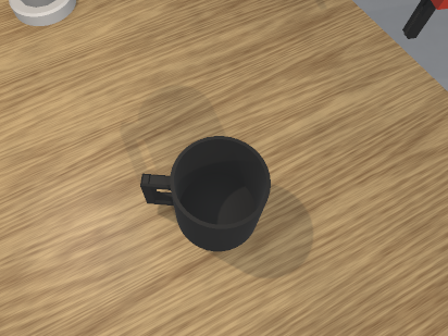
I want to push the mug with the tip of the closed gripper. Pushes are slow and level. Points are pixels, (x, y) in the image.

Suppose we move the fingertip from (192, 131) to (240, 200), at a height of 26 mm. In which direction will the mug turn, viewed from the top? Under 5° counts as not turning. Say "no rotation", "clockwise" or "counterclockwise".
clockwise
